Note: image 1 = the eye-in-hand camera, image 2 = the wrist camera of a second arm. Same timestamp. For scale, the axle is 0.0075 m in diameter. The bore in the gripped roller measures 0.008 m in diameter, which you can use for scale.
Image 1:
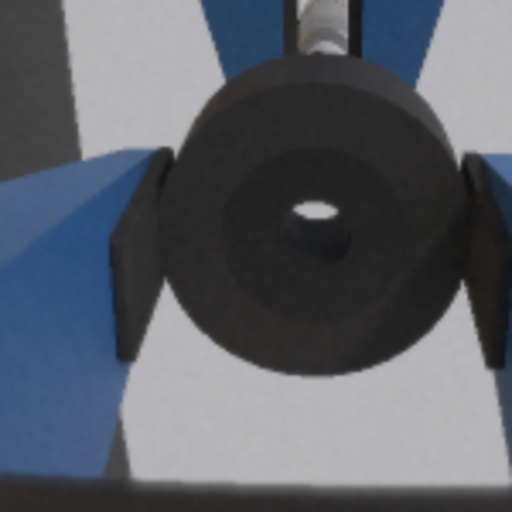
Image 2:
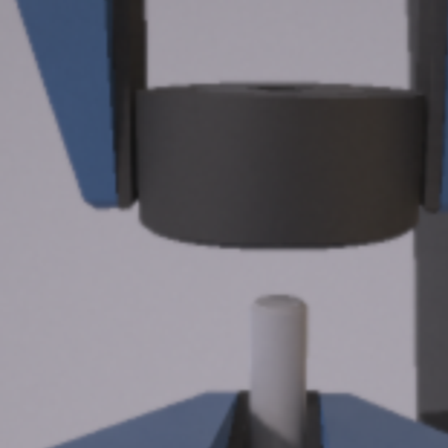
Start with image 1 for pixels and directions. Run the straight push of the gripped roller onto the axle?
Yes. It's lined up and straight, so push it straight on.

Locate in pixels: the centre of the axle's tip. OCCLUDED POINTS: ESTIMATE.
[319, 163]

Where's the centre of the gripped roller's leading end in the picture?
[317, 188]

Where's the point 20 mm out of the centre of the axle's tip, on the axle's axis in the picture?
[315, 215]

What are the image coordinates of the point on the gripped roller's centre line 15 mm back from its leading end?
[314, 232]

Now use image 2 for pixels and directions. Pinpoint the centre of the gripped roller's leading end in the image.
[279, 221]

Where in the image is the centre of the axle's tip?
[278, 301]

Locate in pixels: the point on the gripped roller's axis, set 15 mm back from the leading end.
[280, 100]

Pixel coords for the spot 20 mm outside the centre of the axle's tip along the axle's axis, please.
[279, 144]

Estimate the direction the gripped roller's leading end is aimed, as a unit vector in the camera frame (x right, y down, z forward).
[-0.01, 0.90, 0.43]

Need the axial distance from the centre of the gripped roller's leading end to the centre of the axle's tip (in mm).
10.4 mm

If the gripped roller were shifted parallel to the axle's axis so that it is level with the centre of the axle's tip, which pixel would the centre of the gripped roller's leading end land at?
[278, 301]

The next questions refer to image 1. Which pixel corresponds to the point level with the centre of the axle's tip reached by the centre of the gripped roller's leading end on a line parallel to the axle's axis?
[319, 163]
